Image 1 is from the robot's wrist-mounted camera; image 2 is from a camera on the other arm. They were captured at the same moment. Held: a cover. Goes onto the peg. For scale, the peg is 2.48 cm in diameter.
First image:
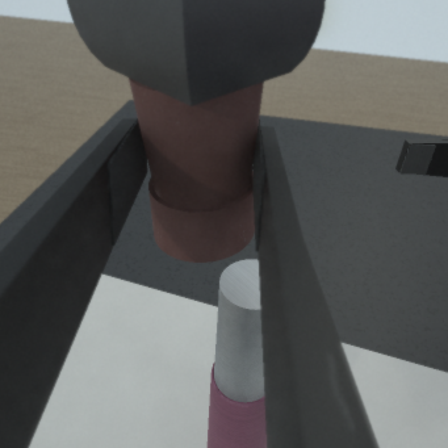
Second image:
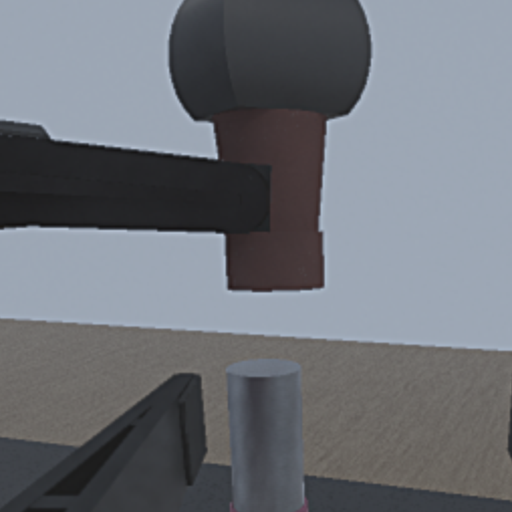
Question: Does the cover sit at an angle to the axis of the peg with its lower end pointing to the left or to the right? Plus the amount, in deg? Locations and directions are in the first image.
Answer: right, 3.8 deg
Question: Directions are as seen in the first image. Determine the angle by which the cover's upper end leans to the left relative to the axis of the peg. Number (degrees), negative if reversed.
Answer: +3.8
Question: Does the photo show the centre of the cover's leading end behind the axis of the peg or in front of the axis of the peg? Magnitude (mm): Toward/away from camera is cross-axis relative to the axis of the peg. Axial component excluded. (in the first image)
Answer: in front, 0.8 mm
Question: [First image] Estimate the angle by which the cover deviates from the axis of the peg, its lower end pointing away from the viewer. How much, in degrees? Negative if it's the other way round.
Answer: +1.5
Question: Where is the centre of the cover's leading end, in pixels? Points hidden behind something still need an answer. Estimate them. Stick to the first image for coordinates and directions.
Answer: [205, 227]
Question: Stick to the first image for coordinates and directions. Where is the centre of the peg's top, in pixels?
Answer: [253, 282]
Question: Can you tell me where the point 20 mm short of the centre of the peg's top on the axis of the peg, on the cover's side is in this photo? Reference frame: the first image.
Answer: [258, 238]
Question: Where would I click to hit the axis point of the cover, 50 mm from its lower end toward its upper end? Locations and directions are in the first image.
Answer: [198, 88]
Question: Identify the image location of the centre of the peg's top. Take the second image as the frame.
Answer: [263, 367]
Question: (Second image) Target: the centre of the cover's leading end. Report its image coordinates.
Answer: [276, 288]
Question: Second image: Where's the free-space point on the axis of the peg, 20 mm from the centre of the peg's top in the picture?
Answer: [261, 307]
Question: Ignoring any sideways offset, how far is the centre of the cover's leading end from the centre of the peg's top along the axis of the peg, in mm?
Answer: 23.8 mm
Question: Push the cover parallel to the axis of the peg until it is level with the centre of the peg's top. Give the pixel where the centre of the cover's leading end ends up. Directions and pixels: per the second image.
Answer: [278, 355]
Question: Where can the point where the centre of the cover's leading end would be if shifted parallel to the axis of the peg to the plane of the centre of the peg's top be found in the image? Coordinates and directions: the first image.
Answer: [202, 281]
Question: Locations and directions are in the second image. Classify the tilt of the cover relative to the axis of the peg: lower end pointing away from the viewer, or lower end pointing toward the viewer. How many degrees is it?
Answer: toward, 4.1 deg
